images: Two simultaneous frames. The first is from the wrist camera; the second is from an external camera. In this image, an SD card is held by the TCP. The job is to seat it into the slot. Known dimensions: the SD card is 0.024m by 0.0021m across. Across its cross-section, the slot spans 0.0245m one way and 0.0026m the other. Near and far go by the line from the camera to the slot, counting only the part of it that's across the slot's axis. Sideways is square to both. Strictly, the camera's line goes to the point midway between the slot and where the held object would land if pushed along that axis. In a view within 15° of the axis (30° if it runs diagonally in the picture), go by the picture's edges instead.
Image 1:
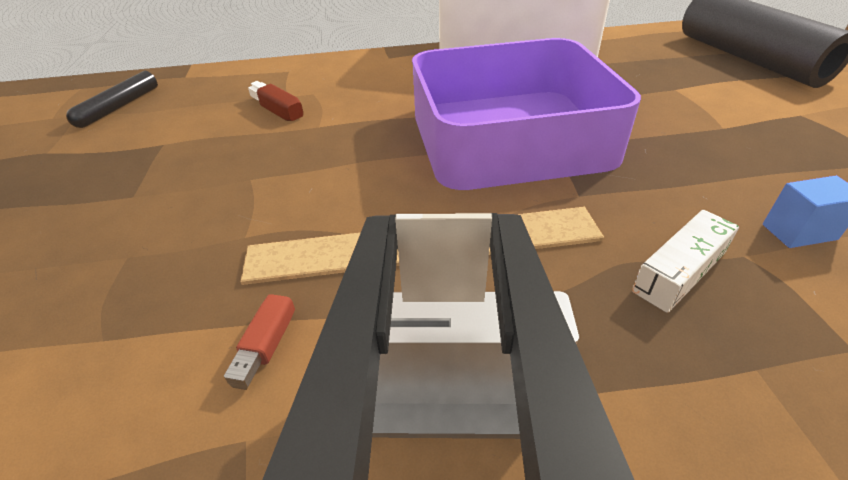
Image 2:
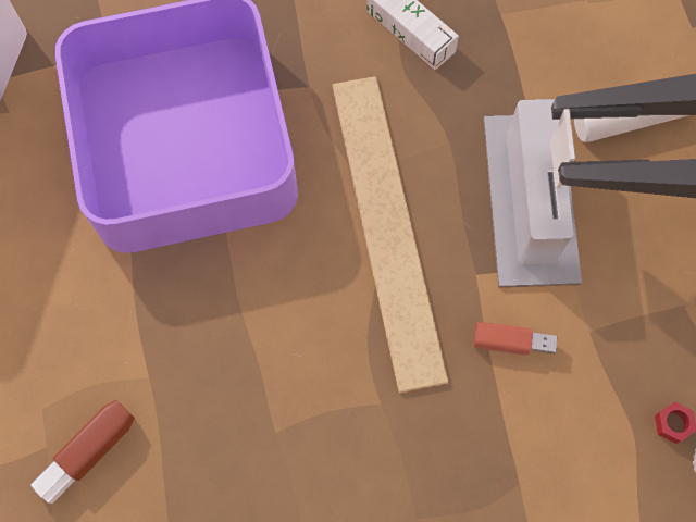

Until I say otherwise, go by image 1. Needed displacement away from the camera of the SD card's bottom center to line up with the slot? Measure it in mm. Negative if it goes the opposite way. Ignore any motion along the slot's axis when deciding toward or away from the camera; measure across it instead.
0.4
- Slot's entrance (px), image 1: (409, 322)
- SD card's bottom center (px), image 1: (443, 299)
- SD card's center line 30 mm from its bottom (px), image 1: (443, 222)
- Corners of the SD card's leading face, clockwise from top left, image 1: (403, 297), (483, 297), (484, 302), (402, 302)
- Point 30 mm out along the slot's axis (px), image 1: (404, 253)
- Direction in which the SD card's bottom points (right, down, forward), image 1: [0.03, 0.74, 0.67]
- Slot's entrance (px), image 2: (553, 194)
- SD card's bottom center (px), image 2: (555, 165)
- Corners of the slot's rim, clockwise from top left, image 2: (548, 171), (553, 171), (558, 218), (553, 218)
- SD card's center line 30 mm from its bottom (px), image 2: (568, 135)
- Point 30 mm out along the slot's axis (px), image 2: (566, 168)
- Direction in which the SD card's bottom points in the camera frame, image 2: [0.00, 0.34, 0.94]
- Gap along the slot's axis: 10.6 mm
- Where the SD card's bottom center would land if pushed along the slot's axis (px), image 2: (550, 174)
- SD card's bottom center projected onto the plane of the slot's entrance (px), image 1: (443, 322)
